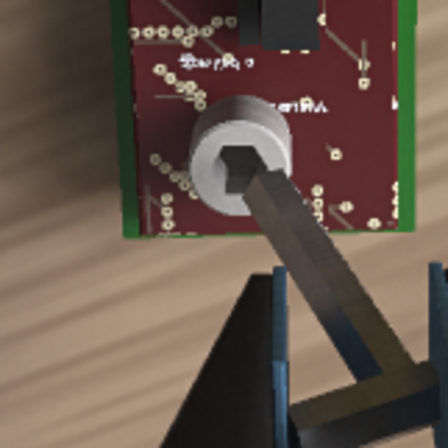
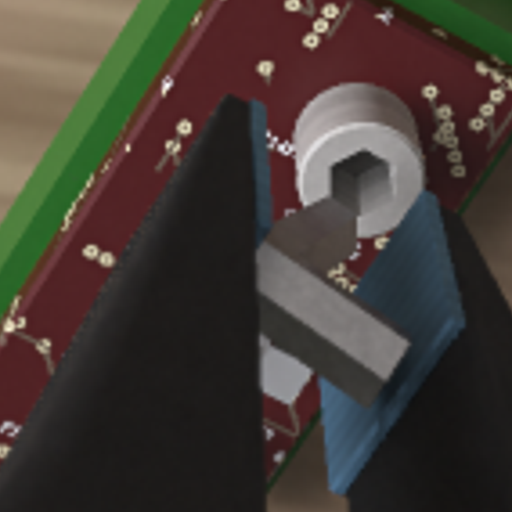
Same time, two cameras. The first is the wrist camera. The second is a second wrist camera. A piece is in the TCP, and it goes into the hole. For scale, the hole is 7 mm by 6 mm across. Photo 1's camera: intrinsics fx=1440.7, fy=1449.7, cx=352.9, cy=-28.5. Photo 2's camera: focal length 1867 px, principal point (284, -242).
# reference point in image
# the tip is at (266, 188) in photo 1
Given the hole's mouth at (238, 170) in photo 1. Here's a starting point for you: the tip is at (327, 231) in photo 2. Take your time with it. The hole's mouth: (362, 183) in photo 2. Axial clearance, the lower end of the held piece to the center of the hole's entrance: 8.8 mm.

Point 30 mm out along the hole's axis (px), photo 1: (227, 301)
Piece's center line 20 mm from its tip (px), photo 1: (345, 310)
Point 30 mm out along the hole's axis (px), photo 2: (393, 379)
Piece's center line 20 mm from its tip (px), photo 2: (286, 256)
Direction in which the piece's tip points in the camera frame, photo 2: [0.18, 0.15, 0.97]
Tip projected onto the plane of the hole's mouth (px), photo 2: (321, 180)
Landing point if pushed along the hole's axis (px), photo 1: (268, 156)

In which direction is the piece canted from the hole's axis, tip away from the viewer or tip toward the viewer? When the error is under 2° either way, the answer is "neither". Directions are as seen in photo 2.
Away

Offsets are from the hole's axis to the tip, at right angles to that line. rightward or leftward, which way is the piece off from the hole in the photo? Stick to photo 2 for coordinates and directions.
leftward

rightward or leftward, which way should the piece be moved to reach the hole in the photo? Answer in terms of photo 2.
rightward

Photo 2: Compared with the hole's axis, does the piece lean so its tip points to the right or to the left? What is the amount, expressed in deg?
Right, 9°

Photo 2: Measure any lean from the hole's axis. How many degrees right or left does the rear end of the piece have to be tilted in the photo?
9° right.

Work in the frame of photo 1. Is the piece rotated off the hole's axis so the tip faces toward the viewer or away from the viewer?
Toward

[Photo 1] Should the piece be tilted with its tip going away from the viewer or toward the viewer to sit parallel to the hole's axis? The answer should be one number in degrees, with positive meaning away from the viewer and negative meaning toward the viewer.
13
